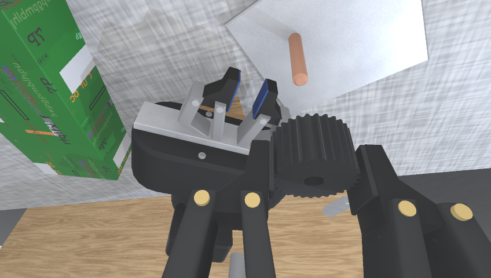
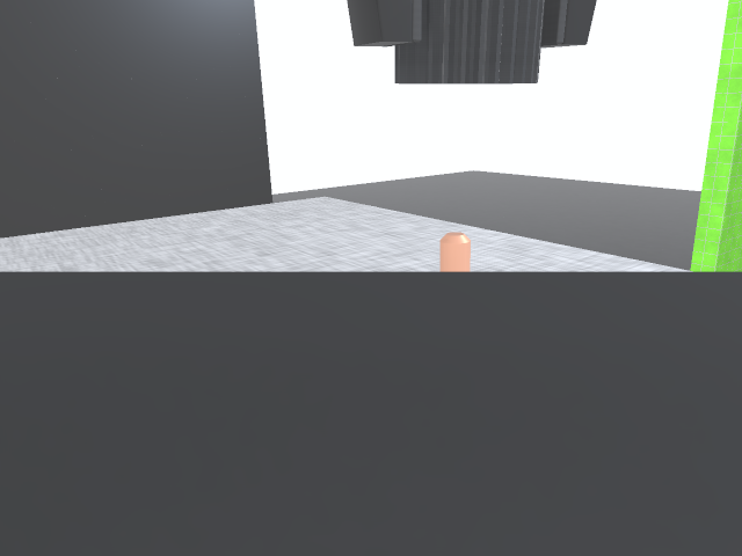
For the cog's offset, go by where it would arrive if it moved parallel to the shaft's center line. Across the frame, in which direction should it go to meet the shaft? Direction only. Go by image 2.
left

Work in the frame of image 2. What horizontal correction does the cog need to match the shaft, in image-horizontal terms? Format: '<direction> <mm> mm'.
left 1.9 mm

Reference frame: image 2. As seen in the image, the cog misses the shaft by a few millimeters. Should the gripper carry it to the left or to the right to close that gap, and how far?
To the left, 1.9 mm

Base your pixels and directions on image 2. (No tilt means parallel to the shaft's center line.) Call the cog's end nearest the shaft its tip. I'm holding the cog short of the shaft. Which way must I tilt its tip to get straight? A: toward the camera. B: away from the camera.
A

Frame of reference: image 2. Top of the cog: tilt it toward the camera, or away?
Away

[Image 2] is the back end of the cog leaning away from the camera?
no

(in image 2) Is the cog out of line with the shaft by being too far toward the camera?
Yes

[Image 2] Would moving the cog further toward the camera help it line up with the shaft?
No

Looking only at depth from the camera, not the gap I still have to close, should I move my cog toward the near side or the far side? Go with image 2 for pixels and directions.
Toward the far side.

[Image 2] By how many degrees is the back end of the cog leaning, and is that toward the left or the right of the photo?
1.8°, toward the right.

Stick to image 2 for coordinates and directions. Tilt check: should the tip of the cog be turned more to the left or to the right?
right
